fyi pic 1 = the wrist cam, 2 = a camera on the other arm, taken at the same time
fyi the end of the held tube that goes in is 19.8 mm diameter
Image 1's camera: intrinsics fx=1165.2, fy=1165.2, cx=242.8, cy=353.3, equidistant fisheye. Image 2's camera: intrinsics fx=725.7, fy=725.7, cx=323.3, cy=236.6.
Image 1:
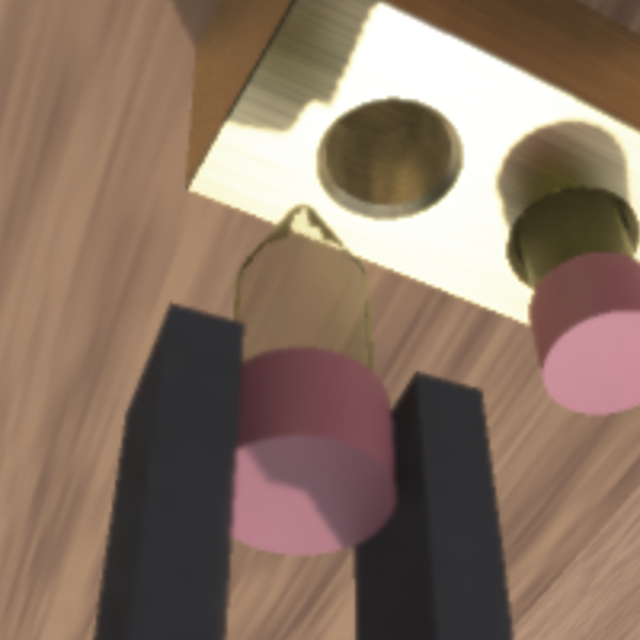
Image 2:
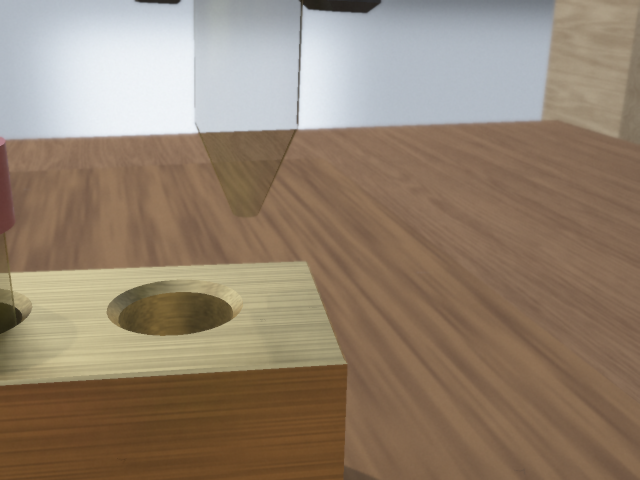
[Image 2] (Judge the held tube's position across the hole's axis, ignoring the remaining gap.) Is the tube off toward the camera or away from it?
away
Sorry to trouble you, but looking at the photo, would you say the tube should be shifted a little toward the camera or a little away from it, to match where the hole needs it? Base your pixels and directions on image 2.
toward
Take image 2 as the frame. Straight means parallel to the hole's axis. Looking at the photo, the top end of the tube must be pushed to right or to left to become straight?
left
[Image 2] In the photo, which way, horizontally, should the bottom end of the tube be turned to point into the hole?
Right
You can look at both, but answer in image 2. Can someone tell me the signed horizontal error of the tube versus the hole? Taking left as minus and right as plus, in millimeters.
+14.1 mm
